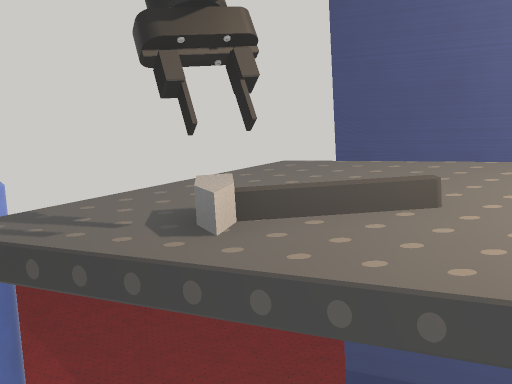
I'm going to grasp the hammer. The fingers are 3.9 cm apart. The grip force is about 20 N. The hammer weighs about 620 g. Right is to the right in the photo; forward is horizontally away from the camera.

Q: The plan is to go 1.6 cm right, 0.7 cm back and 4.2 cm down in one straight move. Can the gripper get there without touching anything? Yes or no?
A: No
